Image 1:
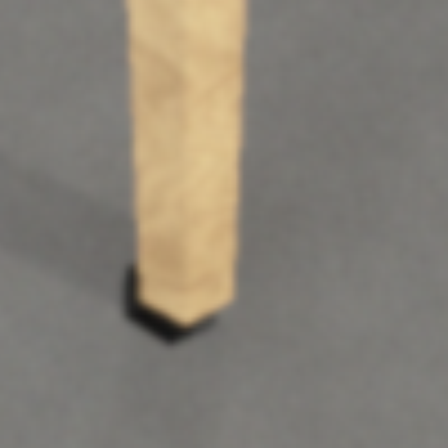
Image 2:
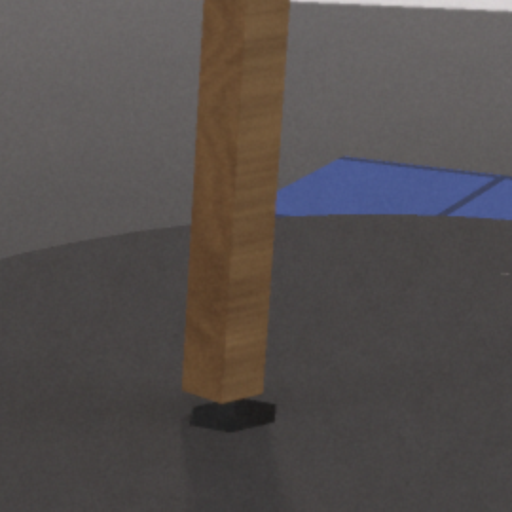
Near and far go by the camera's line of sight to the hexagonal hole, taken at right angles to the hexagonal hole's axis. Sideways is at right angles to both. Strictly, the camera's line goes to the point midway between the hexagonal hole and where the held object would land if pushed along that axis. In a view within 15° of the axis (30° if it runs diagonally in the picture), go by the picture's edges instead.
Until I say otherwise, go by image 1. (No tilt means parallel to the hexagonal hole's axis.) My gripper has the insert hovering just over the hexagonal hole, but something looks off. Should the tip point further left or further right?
Further left.

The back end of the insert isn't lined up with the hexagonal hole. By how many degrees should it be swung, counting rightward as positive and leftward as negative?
+9°

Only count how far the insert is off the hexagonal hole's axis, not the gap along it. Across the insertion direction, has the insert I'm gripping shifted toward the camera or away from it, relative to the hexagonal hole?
It has shifted away from the camera.

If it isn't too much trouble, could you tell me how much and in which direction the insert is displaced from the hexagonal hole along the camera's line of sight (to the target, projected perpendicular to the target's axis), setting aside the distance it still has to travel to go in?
1 mm away from the camera

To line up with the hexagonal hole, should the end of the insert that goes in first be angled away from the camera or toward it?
toward

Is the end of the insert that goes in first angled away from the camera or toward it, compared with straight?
away
